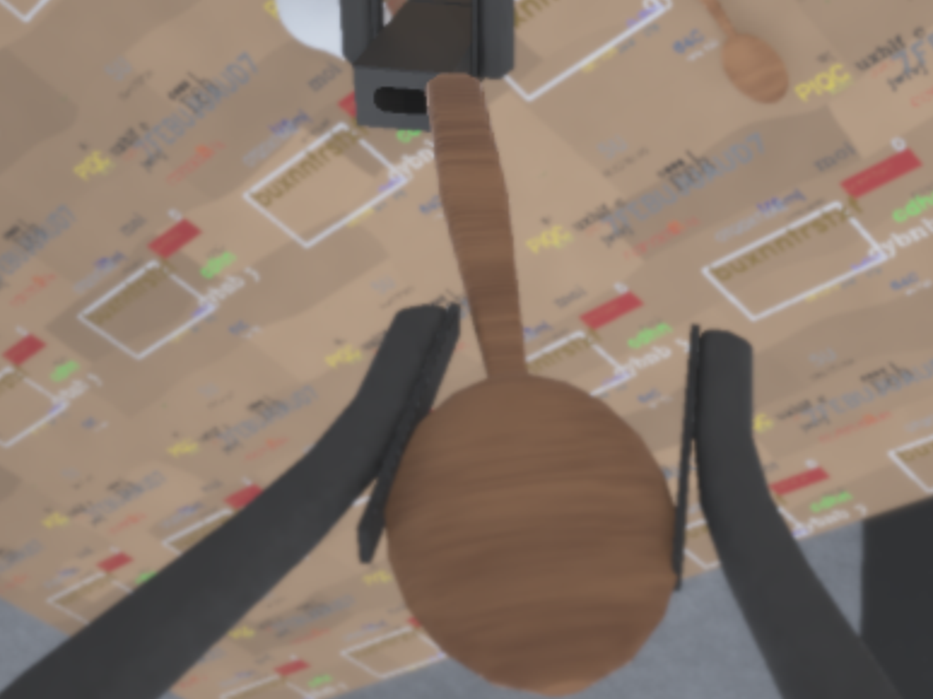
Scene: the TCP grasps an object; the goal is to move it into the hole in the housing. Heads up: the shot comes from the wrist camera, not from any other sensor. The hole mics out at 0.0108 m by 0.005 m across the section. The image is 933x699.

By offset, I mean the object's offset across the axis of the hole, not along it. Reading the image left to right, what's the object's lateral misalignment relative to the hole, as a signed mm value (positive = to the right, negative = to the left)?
+10 mm
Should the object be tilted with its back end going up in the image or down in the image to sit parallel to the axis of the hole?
up
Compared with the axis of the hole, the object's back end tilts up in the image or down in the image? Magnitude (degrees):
2° down
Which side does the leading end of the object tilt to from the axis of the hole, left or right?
left
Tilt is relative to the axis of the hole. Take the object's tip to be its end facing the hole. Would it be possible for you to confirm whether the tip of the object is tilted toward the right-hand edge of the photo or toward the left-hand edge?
It is tilted toward the left-hand edge.
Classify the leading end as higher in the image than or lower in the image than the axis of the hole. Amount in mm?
5 mm higher
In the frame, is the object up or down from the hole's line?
It's up from the line in the frame.
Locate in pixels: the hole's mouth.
(403, 100)
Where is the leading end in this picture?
(452, 79)
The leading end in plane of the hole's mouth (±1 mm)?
yes
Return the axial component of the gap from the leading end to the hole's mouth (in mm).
1
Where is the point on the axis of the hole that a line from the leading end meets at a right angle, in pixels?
(401, 103)
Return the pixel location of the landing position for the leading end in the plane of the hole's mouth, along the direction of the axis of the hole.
(453, 77)
